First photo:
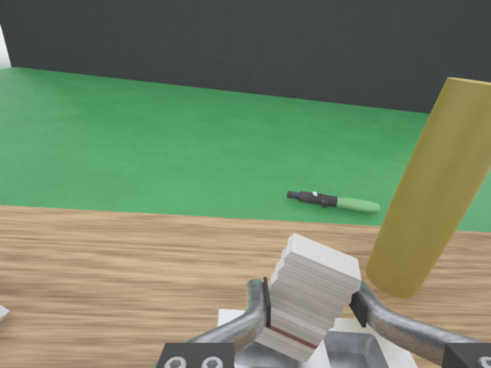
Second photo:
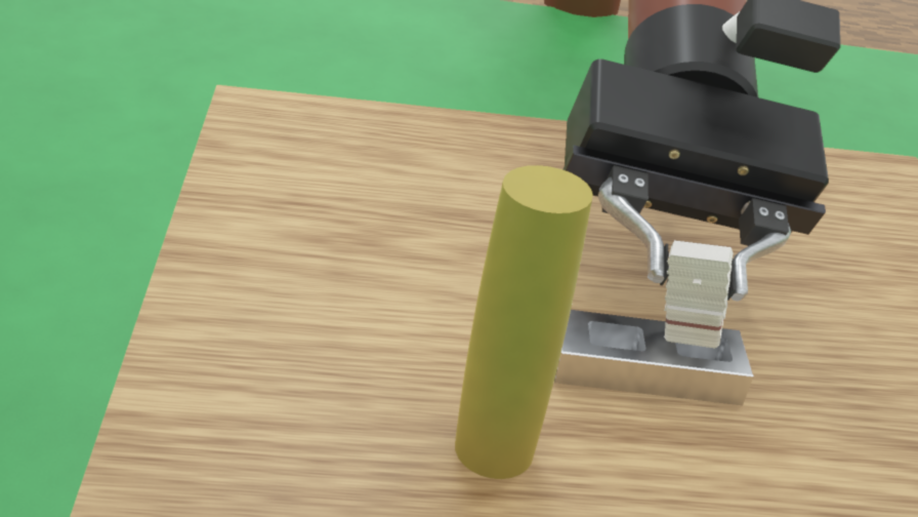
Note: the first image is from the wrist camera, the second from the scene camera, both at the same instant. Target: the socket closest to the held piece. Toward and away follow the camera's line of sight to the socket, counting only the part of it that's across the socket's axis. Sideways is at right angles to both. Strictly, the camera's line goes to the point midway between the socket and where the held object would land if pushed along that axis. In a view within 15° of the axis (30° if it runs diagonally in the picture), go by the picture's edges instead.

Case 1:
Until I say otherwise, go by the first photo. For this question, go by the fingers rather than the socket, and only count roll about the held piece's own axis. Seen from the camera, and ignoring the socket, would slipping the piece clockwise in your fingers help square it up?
No

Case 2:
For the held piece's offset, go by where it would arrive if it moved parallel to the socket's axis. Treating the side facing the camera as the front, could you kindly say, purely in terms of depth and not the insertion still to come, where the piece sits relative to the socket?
Behind it

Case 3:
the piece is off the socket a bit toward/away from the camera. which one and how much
away, 2.7 mm

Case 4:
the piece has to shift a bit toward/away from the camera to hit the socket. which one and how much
toward, 2.7 mm

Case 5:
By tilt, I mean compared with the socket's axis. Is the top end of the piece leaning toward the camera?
No

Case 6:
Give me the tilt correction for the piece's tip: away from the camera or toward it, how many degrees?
Away from the camera, 3°

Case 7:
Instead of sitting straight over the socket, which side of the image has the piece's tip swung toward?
Left

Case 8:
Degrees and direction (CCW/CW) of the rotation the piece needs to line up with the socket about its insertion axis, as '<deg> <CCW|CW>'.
15 CCW

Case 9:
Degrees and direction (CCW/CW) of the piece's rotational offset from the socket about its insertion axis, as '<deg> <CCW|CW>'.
15 CW

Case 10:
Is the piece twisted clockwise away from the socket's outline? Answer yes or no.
Yes

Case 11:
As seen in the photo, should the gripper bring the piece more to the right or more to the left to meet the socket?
It should bring it more to the left.
